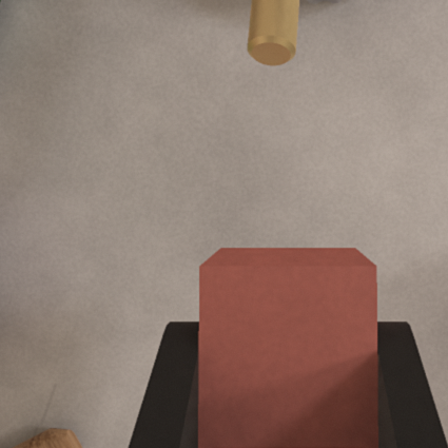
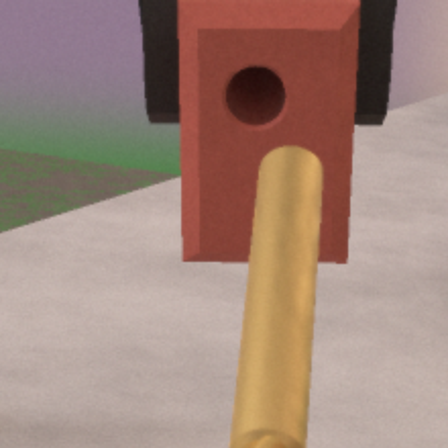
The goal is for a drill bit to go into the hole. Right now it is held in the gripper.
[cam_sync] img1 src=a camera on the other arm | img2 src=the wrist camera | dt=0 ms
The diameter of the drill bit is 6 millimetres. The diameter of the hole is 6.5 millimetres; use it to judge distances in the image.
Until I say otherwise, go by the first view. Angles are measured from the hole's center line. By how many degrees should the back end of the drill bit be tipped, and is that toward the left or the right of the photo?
4°, toward the left.
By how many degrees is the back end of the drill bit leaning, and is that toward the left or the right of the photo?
4°, toward the right.
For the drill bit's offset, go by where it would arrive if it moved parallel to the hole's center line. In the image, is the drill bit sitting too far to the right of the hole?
No
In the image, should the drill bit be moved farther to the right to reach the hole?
Yes
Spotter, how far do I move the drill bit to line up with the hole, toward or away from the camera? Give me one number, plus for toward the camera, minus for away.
-1 mm
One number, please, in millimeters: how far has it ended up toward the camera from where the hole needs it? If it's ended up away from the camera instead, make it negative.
+1 mm
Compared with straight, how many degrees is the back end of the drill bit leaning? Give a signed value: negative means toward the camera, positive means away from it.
+17°
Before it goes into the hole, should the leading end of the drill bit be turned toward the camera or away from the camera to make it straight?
away
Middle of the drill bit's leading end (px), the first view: (271, 54)
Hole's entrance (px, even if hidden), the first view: (298, 251)
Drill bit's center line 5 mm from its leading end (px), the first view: (273, 20)
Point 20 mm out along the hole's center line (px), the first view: (298, 89)
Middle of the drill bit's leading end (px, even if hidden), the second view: (291, 169)
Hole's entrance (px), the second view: (255, 97)
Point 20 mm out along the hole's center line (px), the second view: (255, 160)
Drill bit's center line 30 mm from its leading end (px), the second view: (272, 395)
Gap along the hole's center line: 24 mm
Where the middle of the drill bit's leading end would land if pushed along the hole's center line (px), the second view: (287, 91)
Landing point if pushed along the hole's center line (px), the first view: (270, 251)
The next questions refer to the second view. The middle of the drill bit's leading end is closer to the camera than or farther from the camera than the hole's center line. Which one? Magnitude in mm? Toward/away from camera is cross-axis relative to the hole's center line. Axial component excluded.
Closer, 1 mm
